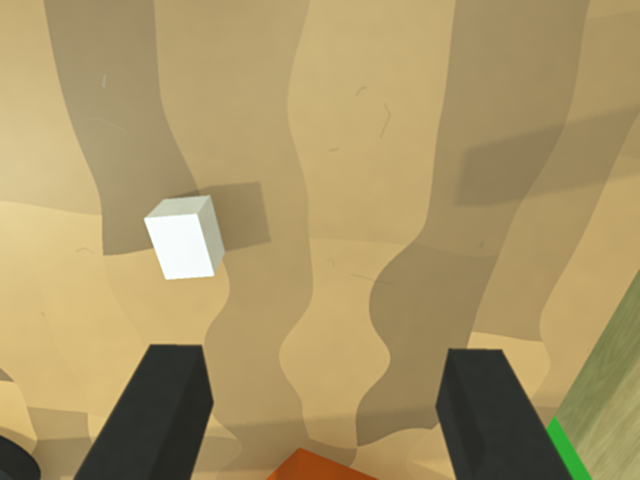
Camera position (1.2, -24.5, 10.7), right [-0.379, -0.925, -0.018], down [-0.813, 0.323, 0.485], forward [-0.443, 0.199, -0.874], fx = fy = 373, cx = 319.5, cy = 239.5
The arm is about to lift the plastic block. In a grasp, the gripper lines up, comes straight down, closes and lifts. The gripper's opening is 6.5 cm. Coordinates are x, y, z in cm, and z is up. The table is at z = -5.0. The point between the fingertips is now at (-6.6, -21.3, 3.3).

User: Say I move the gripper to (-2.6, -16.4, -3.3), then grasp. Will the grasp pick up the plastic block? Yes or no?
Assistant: Yes

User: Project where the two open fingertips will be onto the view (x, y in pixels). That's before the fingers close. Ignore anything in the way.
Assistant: (101, 213) and (256, 215)

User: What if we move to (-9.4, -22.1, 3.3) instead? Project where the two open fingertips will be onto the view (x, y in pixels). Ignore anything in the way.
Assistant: (276, 424) and (486, 427)

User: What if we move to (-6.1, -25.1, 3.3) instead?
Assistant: (325, 322) and (581, 326)

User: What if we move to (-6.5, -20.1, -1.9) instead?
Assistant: (218, 277) and (377, 279)

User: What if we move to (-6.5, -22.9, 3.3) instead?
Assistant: (258, 356) and (497, 360)

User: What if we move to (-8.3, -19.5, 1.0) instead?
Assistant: (207, 365) and (384, 368)

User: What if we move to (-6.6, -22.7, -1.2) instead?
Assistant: (273, 269) and (444, 270)
